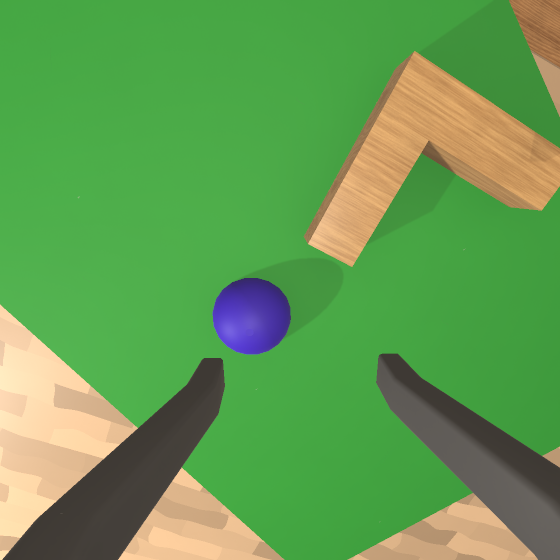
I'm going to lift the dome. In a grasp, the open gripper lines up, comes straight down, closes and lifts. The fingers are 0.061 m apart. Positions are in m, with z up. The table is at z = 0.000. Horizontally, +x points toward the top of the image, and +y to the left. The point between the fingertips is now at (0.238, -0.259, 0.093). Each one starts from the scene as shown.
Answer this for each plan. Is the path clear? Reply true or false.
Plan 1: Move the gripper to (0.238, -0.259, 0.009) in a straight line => false
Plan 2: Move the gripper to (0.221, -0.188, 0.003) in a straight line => false
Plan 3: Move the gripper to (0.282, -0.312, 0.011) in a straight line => false
